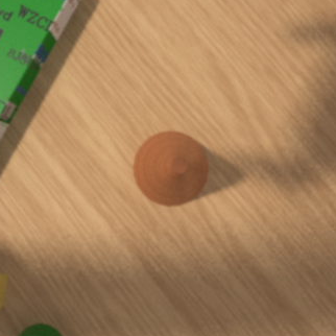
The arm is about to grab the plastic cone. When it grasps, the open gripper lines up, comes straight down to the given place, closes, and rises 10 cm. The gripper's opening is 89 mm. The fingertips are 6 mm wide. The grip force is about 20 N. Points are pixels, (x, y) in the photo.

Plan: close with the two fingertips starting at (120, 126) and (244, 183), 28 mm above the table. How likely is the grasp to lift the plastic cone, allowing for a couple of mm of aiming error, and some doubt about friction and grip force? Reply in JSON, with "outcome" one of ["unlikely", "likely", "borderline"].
{"outcome": "borderline"}
